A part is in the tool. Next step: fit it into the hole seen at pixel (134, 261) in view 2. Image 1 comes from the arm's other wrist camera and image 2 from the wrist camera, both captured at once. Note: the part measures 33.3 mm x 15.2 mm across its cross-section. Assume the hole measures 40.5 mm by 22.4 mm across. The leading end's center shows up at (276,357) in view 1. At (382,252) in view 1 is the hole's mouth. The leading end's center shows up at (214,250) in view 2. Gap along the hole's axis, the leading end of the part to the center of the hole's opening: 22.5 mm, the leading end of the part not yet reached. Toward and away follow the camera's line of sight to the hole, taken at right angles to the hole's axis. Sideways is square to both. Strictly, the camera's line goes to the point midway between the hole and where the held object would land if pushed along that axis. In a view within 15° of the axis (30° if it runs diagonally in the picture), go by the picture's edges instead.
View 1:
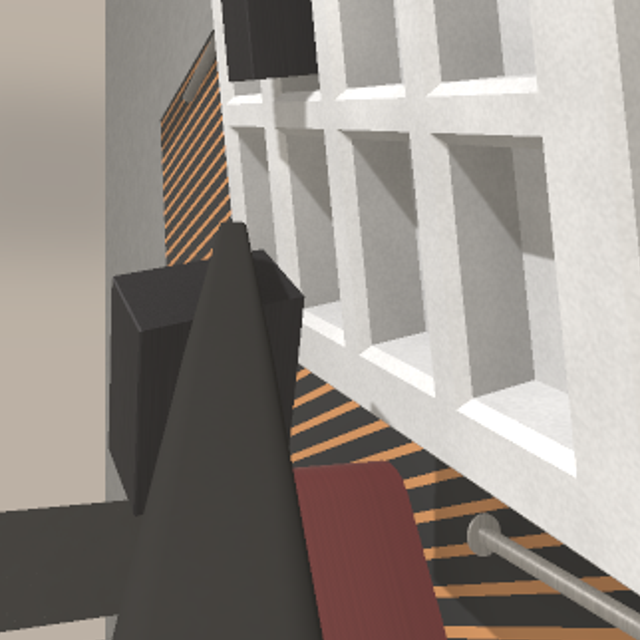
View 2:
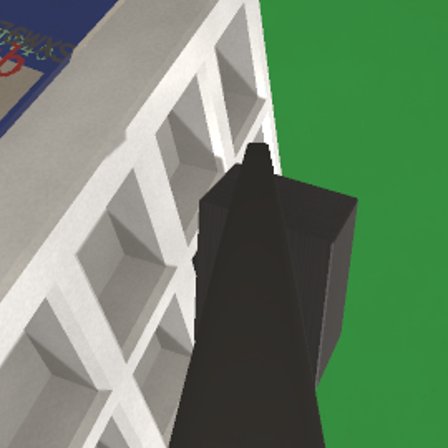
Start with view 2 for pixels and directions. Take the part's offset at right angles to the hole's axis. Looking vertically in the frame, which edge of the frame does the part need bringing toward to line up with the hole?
The bottom edge

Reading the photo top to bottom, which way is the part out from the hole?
Toward the top

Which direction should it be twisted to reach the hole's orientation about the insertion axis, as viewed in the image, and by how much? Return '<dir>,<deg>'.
counterclockwise,21

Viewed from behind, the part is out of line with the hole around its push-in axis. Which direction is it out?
Clockwise

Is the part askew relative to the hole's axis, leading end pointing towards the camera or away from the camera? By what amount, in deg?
Away, 1°

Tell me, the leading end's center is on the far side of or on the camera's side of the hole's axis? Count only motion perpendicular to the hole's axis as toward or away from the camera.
Camera's side

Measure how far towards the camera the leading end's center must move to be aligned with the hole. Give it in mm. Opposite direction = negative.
-12.4
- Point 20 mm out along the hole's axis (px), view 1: (281,272)
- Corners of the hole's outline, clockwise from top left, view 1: (342,139), (404,143), (427,382), (362,347)
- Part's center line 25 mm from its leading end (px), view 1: (133,392)
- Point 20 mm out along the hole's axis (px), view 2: (213,284)
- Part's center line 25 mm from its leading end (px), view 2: (329,290)
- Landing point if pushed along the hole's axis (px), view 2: (119,224)
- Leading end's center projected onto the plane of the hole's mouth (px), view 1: (389,329)
